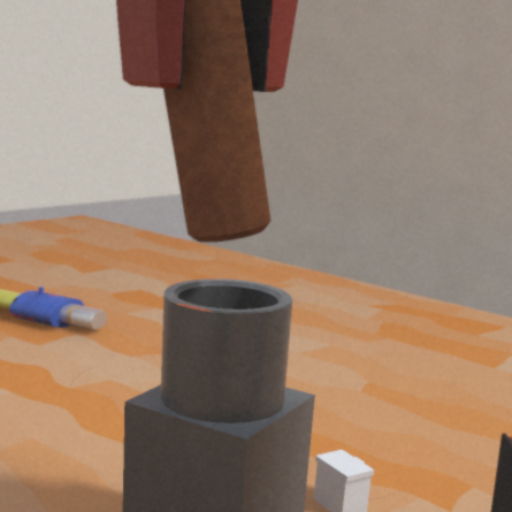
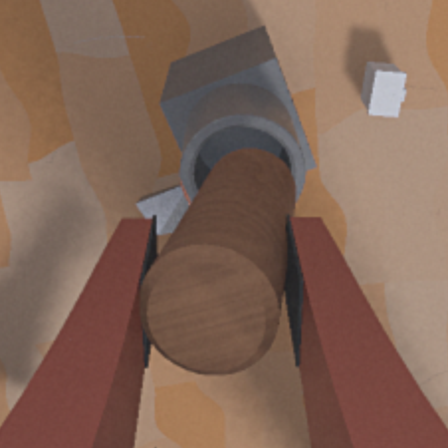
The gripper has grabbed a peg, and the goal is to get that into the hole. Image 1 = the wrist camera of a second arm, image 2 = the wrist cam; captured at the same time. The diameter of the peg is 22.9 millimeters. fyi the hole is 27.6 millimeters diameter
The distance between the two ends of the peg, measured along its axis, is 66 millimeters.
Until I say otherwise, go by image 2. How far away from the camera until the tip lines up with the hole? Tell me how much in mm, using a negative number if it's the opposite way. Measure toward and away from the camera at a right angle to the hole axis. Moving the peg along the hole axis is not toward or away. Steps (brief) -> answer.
Image 2: tip at [251, 189], hole at [242, 174]
Image 1: tip at [230, 234], hole at [228, 294]
Let g be the gap along the axis, d the offset away from image 2's camera, and s the offset to the right in image 2
s ≈ 2.1 mm
In image 2 it looks 4.0 mm out along the axis: 0.41 g + 0.91 d - 0.01 s = 4.0
In image 1 it looks 16.3 mm out along the axis: 0.97 g - 0.18 d + 0.17 s = 16.3
Solving: g = 15.9 mm, d = -2.8 mm
Answer: 2.8

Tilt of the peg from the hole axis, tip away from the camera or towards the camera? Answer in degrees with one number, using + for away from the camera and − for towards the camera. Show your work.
Tip at [251, 189]
50 mm back along its center line: [221, 273]
If it were straight, that would be at [264, 308]
The difference has a component of 34.9 px towards the camera
At about 4.68 px/mm, that's 34.9 / 4.68 = 7.5 mm
Its tail end leans asin(7.5 / 50) = 9° that way, so its tip points away from the camera
Answer: 9

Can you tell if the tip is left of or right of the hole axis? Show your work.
Tip at [251, 189], hole at [242, 174]
Gap along the axis ≈ 16.0 mm
Pushed straight in, it lands at [249, 165]
Its miss has a component of 7.4 px right
Scale that way ≈ 3.58 px/mm
Offset = 7.4 / 3.58 = 2.1 mm
Answer: Right

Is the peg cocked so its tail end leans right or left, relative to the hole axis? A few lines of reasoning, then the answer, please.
Tip at [251, 189]
50 mm back along its center line: [221, 273]
If it were straight, that would be at [264, 308]
The difference has a component of 39.5 px left
At about 5.5 px/mm, that's 39.5 / 5.5 = 7.2 mm
Its tail end leans asin(7.2 / 50) = 8° that way, so its tip points right
Answer: Left
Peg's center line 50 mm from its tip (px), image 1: [200, 41]
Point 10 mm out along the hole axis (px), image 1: [230, 258]
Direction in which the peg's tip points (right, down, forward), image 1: [0.16, 0.94, 0.29]
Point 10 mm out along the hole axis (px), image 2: [244, 190]
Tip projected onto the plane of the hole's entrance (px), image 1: [226, 290]

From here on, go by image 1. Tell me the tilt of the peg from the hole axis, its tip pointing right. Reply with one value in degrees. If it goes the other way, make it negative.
12

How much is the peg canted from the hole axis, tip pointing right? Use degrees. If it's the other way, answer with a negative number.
12
